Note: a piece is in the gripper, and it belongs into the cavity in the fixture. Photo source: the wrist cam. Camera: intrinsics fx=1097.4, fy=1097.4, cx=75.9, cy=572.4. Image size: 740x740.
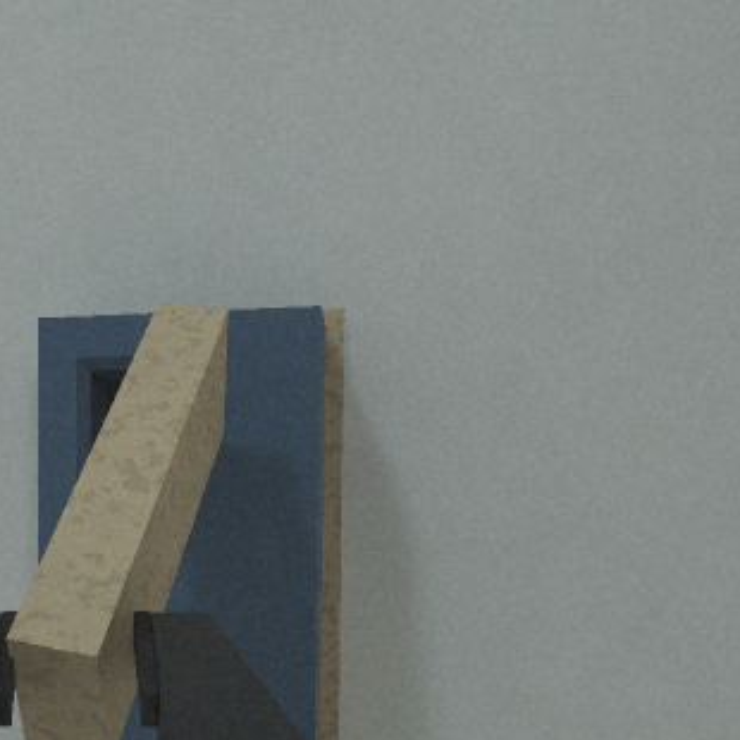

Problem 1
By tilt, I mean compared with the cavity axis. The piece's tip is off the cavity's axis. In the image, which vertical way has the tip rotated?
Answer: Up
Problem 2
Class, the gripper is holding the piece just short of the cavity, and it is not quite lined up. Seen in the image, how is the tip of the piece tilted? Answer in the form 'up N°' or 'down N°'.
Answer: up 42°
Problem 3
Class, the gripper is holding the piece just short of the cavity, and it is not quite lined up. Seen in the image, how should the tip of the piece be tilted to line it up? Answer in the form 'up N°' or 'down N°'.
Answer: down 42°
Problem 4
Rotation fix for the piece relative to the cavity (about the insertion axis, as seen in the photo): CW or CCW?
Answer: CCW
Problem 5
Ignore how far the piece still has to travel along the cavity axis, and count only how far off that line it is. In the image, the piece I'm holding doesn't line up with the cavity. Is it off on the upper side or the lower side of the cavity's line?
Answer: upper
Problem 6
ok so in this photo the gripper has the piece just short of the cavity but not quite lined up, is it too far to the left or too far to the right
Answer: too far to the right
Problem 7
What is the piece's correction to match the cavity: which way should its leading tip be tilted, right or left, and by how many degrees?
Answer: Left, 7 degrees
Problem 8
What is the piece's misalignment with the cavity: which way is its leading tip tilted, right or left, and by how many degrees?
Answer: Right, 7 degrees
